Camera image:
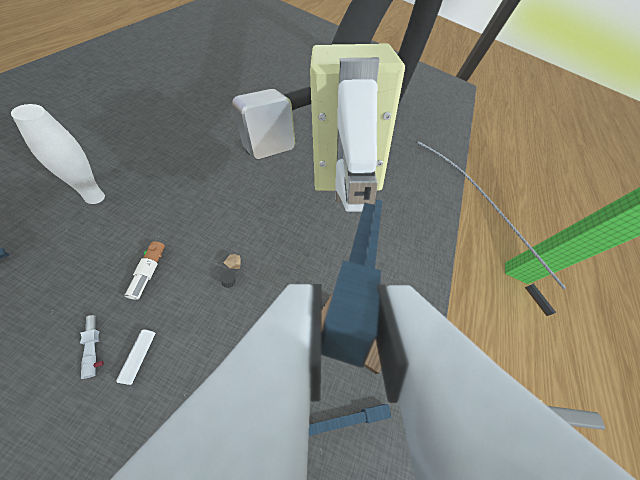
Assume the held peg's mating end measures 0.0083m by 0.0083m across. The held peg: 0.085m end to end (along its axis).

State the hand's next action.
Tilt the held peg's back end 9 degrees right and 18 degrees farther from the camera, pivoting on its tip. Turn it 9 degrees counterclockwise, as seen from its back end. Shift the held peg 3.6 mm left. Then push it straight in.
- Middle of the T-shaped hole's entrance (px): (362, 193)
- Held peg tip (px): (371, 206)
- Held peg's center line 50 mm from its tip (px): (360, 262)
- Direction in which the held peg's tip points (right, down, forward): [0.24, -0.48, 0.84]
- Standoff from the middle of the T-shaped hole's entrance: 12.7 mm
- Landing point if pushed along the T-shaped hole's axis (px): (368, 191)
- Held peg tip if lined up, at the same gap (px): (364, 208)
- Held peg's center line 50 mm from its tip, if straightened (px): (389, 291)
